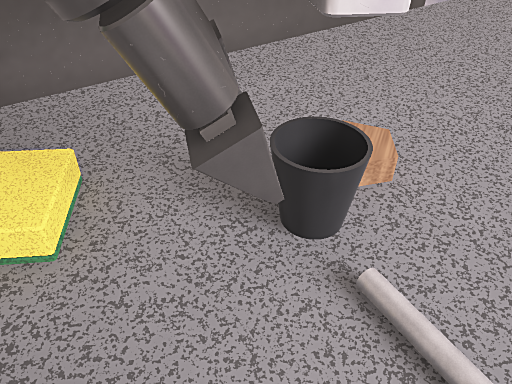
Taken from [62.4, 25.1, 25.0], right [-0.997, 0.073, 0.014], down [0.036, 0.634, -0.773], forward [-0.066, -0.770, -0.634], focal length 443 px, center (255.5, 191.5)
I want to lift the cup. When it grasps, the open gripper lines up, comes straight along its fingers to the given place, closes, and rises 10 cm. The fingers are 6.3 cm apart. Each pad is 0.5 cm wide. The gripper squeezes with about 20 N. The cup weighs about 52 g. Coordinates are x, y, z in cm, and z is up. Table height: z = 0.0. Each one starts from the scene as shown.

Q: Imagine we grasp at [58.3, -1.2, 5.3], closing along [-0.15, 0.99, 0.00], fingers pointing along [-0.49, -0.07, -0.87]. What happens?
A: It slips out as the fingers close.

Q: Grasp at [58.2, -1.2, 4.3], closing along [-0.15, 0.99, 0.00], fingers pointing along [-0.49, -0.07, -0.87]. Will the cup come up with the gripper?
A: No
